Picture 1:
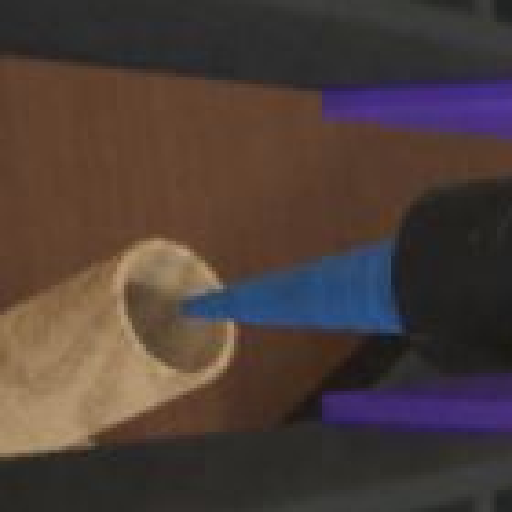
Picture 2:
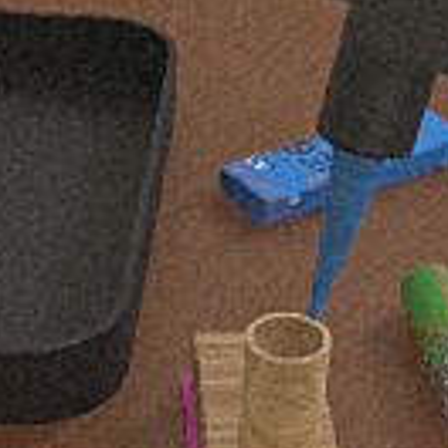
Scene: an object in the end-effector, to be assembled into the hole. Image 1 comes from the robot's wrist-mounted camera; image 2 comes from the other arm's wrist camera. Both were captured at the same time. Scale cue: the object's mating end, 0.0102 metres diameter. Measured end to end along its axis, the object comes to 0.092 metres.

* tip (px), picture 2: (312, 317)
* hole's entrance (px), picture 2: (288, 337)
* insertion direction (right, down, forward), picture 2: [-0.02, 0.74, 0.68]
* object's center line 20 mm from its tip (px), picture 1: (334, 293)
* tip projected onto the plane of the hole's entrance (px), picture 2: (310, 339)
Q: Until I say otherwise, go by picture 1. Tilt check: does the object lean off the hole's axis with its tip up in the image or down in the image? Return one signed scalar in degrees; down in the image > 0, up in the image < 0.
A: -14
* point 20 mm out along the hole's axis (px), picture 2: (297, 248)
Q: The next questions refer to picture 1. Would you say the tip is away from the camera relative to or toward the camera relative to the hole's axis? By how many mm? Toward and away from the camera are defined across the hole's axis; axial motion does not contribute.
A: 4.1 mm toward
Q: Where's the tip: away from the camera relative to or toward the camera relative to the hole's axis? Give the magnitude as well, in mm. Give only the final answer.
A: 4.1 mm toward
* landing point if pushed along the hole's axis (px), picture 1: (152, 325)
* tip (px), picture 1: (188, 308)
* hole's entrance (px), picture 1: (176, 311)
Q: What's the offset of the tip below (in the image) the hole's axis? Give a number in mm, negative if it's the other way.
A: 0.2
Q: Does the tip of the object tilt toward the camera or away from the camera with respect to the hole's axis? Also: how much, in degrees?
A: 8° away
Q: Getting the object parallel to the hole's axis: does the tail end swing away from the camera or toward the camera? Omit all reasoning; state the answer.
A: away
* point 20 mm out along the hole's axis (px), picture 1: (315, 244)
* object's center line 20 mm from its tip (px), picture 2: (341, 218)
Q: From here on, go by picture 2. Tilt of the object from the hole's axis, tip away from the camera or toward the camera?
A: toward
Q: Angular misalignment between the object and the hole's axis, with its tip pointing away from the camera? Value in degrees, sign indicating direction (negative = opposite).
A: -13
